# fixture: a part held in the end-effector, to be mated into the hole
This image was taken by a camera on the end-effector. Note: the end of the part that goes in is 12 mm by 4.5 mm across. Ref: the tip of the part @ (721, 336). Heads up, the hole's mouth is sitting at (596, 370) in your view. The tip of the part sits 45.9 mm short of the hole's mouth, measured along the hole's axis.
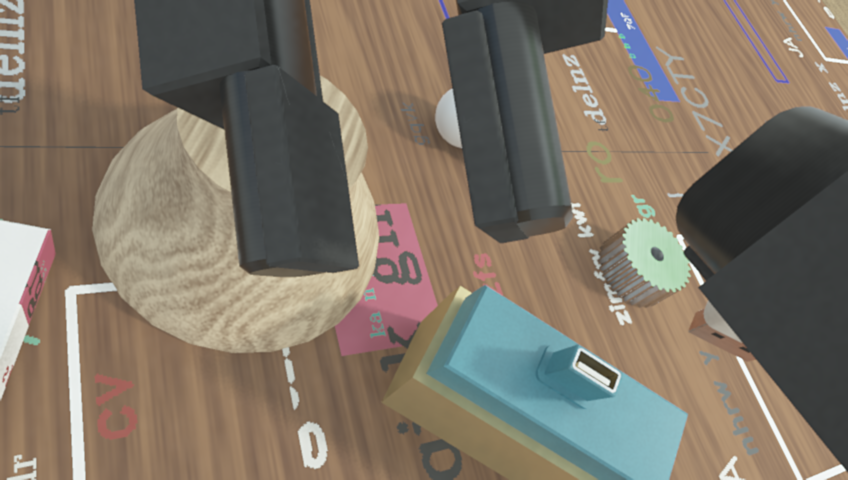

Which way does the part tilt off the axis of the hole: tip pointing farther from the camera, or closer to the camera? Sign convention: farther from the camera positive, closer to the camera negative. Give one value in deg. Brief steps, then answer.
If it were straight, the part would be seen about 45° from end-on
It's seen about 28° from end-on
Its rear end leans 45 - 28 = 17° closer to the camera, so its tip points farther from the camera
So: 17
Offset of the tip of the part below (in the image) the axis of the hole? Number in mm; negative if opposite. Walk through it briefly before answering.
Tip at (721, 336), hole at (596, 370)
Gap along the axis ≈ 45.9 mm
Pushed straight in, it lands at (589, 369)
Its miss has a component of 2.9 px up in the image
Scale that way ≈ 4.03 px/mm
Offset = 2.9 / 4.03 = 0.7 mm
So: -0.7
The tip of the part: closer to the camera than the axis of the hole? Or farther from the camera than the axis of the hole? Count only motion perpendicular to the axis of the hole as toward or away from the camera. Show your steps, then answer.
Tip at (721, 336), hole at (596, 370)
Gap along the axis ≈ 45.9 mm
Pushed straight in, it lands at (589, 369)
Its miss has a component of 7.1 px closer to the camera
Scale that way ≈ 3.3 px/mm
Offset = 7.1 / 3.3 = 2.2 mm
So: Closer
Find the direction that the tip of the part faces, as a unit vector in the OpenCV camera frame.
[-0.01, 0.32, 0.95]
